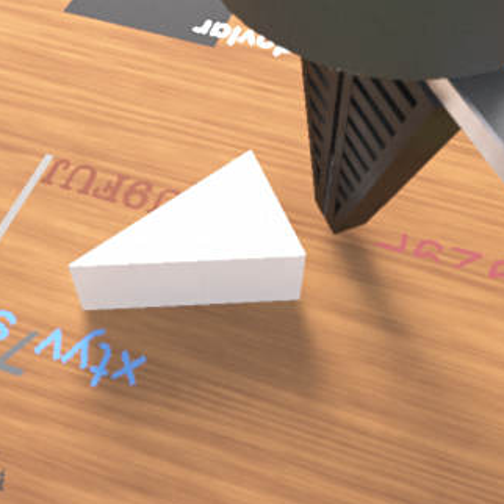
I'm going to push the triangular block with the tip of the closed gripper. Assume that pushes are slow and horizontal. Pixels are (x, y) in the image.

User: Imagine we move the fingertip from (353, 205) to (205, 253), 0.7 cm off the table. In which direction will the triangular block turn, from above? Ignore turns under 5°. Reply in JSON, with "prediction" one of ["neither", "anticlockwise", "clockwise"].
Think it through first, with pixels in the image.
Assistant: In the image, it goes mostly left.
The center of mass is at (211, 245). Projected to the push's height, it's at (211, 252).
The push's line passes through the center of mass.
Pushing left, through the center of mass, slides it with almost no turn.
Answer: {"prediction": "neither"}
